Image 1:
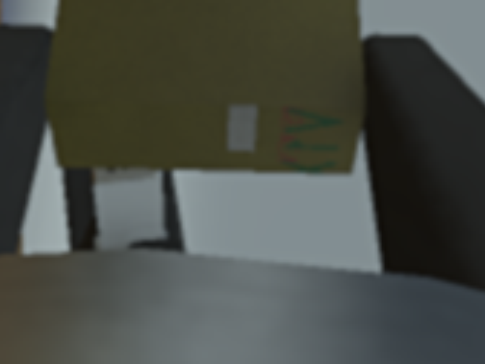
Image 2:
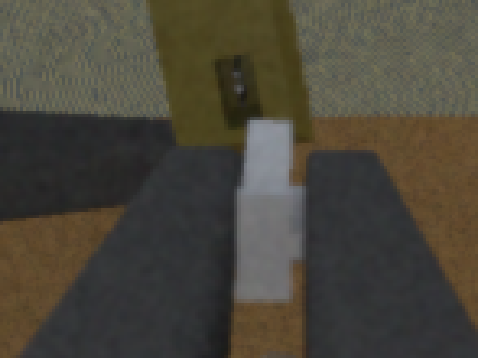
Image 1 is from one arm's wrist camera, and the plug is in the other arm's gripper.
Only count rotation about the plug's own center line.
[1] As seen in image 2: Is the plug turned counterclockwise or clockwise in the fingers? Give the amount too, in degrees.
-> 0 degrees
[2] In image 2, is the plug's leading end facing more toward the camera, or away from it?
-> away
